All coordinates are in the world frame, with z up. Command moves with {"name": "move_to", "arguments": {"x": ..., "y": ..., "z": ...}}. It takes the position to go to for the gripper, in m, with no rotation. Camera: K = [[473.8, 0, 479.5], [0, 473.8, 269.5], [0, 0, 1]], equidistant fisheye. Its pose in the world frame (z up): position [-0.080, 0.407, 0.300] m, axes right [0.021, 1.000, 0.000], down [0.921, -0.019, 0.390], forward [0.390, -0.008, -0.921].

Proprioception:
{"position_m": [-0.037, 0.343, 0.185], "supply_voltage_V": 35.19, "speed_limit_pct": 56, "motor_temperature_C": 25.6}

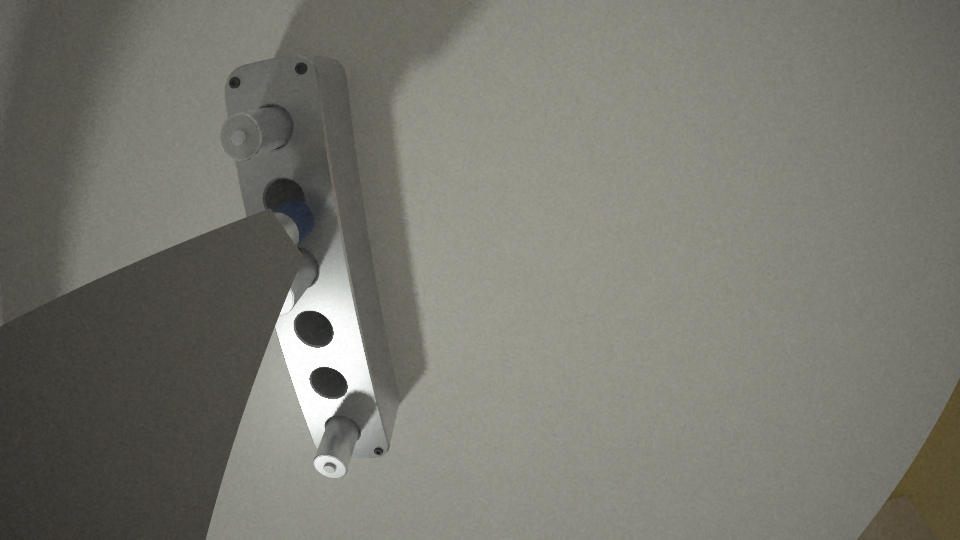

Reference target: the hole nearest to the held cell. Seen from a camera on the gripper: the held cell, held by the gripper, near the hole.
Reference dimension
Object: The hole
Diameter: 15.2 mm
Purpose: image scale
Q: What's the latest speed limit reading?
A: 56%
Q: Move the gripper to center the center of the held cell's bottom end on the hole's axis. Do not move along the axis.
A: {"name": "move_to", "arguments": {"x": -0.044, "y": 0.340, "z": 0.185}}
